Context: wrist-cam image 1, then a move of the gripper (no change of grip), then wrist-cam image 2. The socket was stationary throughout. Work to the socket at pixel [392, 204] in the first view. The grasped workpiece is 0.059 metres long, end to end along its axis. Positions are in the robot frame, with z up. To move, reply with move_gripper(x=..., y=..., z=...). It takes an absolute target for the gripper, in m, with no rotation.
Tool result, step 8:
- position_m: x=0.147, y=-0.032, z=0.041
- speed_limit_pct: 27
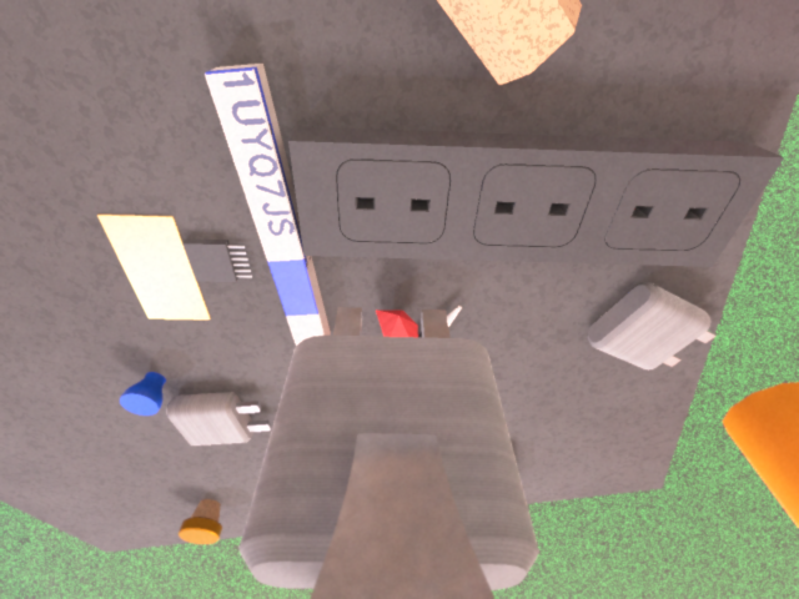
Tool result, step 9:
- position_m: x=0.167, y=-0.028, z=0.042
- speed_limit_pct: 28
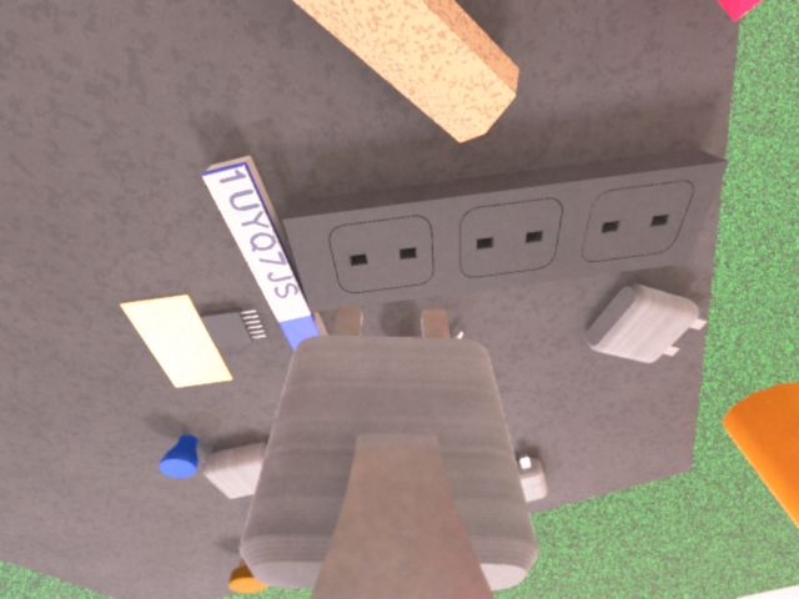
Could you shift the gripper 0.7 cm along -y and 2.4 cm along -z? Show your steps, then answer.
Now at x=0.167, y=-0.028, z=0.042
Move by x=0.000, y=-0.007, z=-0.024
x: 0.167 + 0.000 = 0.167
y: -0.028 - 0.007 = -0.035
z: 0.042 - 0.024 = 0.018
Final answer: move_gripper(x=0.167, y=-0.035, z=0.018)

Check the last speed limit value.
28%
